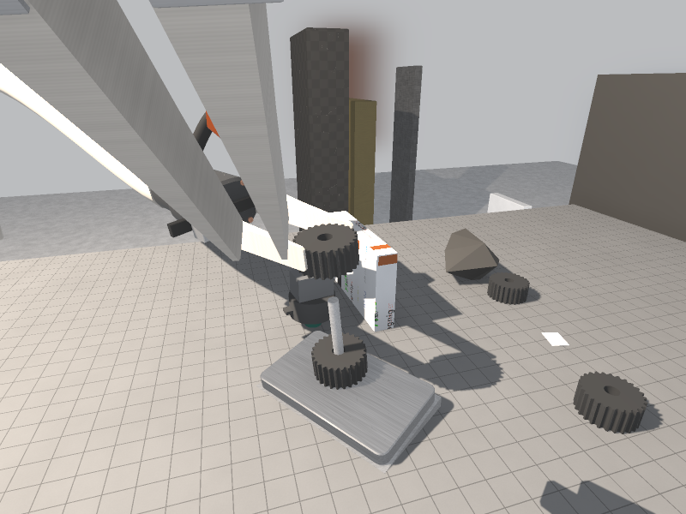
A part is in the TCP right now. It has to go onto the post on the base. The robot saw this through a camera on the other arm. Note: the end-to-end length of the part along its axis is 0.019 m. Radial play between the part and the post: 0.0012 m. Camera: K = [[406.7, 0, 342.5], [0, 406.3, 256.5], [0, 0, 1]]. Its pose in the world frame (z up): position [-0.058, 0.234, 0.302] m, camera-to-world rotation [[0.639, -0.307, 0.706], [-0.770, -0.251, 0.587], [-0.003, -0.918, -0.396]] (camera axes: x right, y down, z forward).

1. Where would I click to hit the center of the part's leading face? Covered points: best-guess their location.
(328, 262)
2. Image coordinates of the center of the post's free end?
(332, 299)
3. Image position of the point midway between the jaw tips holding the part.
(330, 246)
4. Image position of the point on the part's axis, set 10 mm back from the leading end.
(326, 249)
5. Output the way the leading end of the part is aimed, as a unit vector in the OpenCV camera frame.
[0.08, 0.87, 0.49]
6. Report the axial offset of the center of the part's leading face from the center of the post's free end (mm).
31
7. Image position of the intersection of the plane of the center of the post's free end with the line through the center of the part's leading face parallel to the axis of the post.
(332, 300)
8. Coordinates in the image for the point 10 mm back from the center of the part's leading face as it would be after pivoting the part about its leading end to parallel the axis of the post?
(326, 249)
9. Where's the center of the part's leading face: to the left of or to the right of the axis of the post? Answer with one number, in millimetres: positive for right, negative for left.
0
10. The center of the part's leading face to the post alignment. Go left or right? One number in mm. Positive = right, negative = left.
0
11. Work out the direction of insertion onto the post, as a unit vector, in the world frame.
[0.12, 0.00, -0.99]
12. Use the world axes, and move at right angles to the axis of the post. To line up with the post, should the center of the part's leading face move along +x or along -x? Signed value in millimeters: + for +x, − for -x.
+1
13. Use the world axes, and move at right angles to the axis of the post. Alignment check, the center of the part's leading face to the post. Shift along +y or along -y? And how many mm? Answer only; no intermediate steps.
0 mm
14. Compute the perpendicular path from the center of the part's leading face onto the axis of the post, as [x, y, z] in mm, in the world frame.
[0.9, 0.3, 0.1]
